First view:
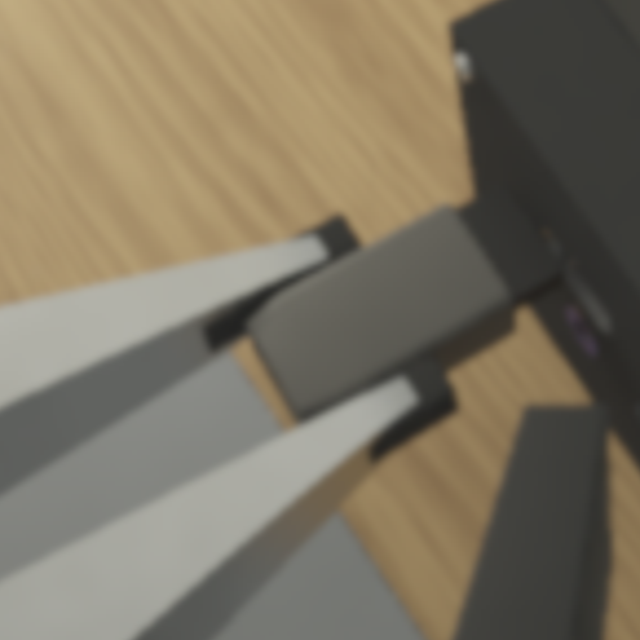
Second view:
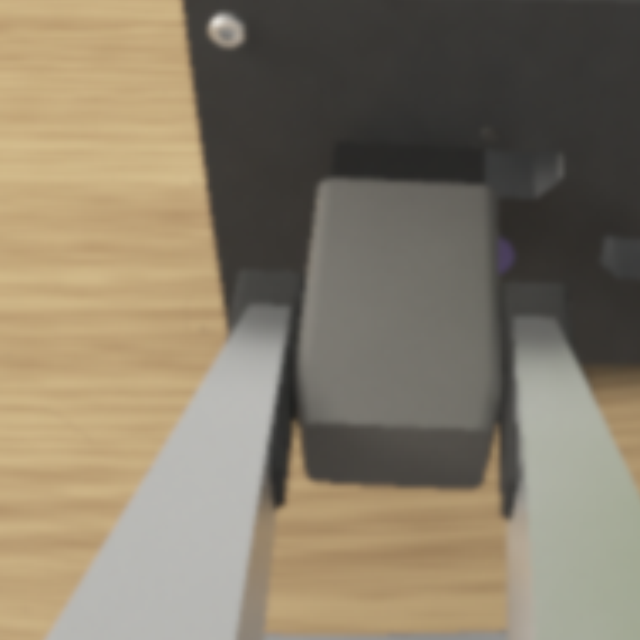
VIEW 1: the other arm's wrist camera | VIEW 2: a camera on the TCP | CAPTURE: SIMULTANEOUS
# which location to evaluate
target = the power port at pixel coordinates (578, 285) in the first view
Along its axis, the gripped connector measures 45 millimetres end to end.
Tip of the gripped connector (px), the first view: [534, 236]
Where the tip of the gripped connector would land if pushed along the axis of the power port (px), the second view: [409, 158]
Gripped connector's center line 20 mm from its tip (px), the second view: [403, 281]
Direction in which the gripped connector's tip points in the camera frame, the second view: [0.05, -0.57, 0.82]
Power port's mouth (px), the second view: [487, 174]

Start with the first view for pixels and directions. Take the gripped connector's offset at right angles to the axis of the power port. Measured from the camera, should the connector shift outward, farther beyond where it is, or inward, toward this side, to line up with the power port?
Inward

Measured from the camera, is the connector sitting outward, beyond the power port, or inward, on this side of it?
Outward

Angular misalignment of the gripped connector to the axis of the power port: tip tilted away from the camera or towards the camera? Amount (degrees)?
2° away

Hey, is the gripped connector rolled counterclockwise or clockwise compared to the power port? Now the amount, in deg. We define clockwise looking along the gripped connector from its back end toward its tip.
1° clockwise
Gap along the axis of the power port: 1.7 mm
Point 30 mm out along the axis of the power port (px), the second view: [489, 355]
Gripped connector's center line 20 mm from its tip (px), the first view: [424, 299]

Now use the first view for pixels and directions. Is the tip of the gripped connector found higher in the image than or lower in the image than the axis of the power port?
Higher

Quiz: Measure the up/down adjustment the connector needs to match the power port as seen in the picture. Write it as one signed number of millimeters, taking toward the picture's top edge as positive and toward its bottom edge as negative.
-10.2 mm
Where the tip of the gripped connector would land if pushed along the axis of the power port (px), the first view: [544, 230]
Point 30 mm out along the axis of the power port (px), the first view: [409, 386]
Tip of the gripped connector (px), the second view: [408, 167]

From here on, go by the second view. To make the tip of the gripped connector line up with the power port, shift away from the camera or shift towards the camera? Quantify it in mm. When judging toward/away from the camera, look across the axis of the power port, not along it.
2.6 mm away

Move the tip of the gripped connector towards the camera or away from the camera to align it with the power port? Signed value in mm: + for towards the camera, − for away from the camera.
-2.6
